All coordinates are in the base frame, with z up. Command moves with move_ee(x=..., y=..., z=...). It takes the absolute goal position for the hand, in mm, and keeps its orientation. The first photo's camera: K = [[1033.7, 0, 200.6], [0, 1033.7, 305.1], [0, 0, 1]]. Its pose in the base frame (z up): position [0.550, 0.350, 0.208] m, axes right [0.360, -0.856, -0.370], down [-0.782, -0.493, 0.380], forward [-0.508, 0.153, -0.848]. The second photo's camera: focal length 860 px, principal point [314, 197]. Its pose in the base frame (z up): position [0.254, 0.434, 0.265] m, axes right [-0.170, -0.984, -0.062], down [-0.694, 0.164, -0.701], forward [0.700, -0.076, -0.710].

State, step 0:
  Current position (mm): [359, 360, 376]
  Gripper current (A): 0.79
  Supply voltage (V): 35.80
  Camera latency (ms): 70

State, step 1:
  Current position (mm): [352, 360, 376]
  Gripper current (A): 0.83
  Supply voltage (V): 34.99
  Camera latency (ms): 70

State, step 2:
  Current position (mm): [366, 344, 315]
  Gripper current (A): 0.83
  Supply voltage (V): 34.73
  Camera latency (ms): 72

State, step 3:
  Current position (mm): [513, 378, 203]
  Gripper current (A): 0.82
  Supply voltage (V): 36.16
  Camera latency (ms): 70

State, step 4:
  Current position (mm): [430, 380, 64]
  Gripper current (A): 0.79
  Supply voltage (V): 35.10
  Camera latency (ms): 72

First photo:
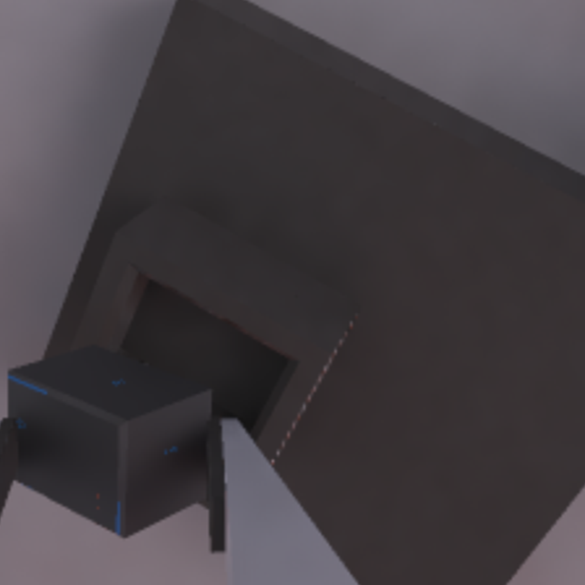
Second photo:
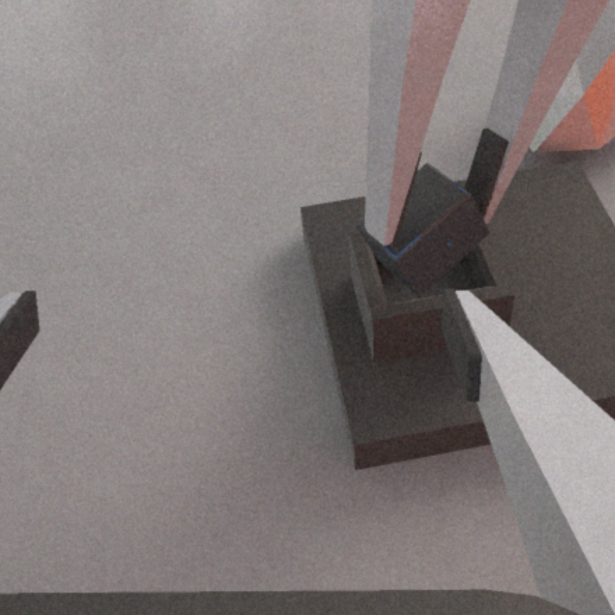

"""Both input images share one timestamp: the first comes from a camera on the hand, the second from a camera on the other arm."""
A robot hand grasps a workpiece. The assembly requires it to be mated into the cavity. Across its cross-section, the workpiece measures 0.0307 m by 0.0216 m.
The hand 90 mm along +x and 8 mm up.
move_ee(x=520, y=380, z=72)
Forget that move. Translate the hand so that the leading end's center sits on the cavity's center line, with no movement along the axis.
move_ee(x=435, y=380, z=64)
